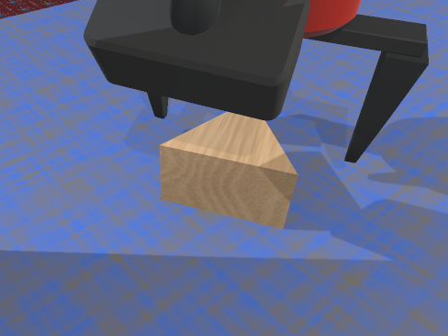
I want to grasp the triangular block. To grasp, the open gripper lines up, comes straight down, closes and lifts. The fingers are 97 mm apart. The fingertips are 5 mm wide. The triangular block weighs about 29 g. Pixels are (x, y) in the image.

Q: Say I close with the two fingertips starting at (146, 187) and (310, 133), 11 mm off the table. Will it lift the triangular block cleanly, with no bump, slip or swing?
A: Yes
